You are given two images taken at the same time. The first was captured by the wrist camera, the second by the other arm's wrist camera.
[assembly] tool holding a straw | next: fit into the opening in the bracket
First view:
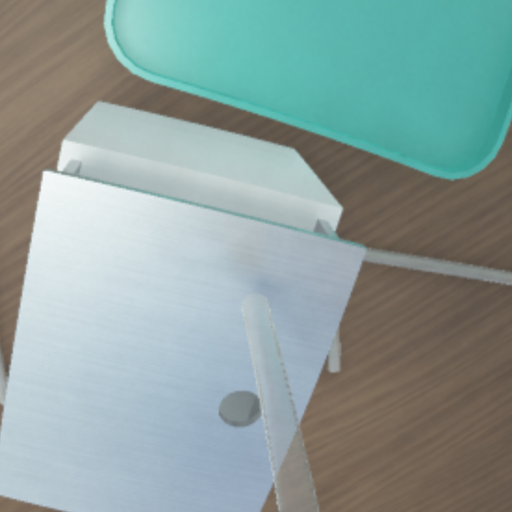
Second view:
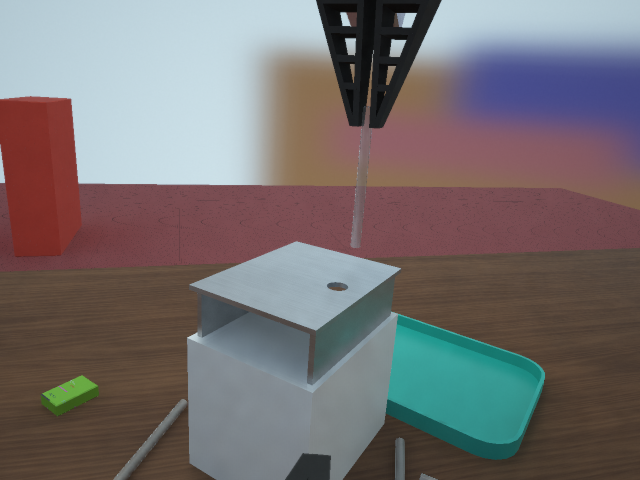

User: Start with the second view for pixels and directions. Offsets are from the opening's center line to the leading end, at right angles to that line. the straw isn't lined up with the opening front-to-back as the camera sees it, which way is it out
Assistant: back, away from the camera
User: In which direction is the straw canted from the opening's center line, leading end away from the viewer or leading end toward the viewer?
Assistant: Away
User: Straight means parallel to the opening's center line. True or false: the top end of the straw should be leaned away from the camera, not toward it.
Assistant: True
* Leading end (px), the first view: (255,305)
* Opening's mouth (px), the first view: (240,409)
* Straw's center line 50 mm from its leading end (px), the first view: (292,475)
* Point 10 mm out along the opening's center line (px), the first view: (243,432)
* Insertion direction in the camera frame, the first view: [0.09, -0.36, 0.93]
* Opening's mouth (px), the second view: (337,286)
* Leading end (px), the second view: (355,245)
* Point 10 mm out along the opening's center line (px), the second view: (338,268)
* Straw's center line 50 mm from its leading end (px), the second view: (363,163)
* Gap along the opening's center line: 12.2 mm
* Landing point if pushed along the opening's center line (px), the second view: (353,265)
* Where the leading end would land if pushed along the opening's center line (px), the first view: (249,282)
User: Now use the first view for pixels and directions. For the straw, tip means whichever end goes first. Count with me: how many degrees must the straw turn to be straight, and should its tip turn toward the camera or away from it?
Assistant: 7 degrees, away from the camera.
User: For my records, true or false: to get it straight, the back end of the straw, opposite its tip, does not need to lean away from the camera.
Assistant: True
